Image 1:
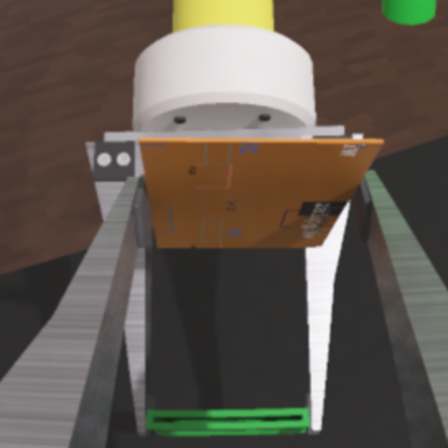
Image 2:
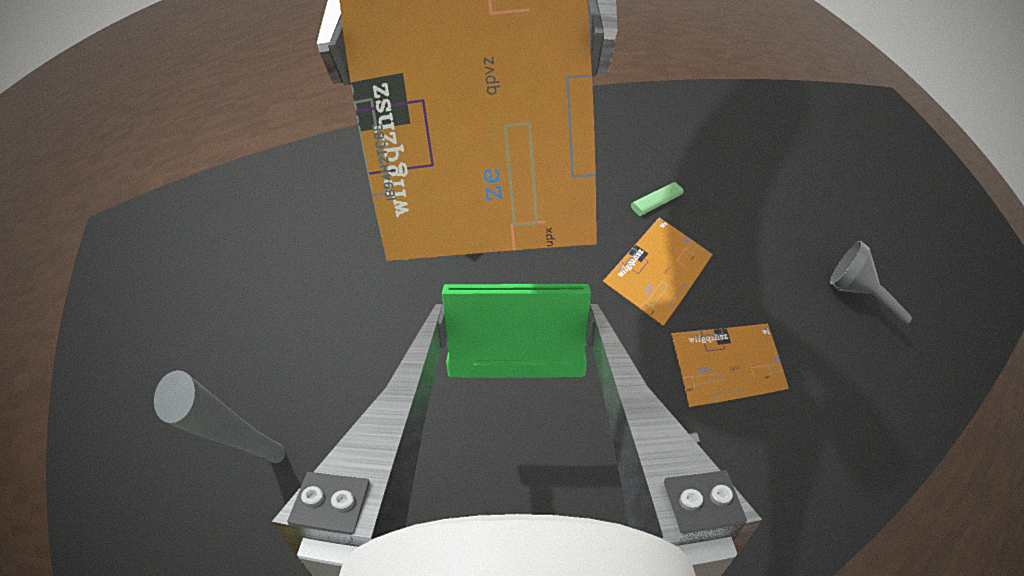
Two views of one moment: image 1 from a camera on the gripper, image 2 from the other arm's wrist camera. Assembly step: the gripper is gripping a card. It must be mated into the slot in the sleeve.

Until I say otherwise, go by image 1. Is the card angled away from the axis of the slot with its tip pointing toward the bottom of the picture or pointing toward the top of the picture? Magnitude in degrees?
0°
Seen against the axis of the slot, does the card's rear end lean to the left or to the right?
right
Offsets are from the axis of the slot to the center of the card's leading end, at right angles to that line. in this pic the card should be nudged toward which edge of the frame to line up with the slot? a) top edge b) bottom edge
b
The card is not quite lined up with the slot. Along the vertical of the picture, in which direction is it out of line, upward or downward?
Upward
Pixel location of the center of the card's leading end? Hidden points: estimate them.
(240, 246)
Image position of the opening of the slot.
(227, 419)
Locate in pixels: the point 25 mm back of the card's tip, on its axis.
(245, 224)
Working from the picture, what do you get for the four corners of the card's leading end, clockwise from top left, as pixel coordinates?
(161, 245), (317, 245), (317, 247), (161, 248)
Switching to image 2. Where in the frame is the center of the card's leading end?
(489, 251)
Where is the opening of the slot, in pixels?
(516, 288)
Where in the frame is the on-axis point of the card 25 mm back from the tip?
(477, 155)
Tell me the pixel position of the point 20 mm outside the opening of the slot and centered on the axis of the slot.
(516, 243)
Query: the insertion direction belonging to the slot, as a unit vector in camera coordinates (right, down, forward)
[0.00, 0.86, 0.50]
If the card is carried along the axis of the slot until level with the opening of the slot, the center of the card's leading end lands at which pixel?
(494, 379)
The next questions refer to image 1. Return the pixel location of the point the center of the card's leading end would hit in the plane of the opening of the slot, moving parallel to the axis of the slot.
(242, 277)
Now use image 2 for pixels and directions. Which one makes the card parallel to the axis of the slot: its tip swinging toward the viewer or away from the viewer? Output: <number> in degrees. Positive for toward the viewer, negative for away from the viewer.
0
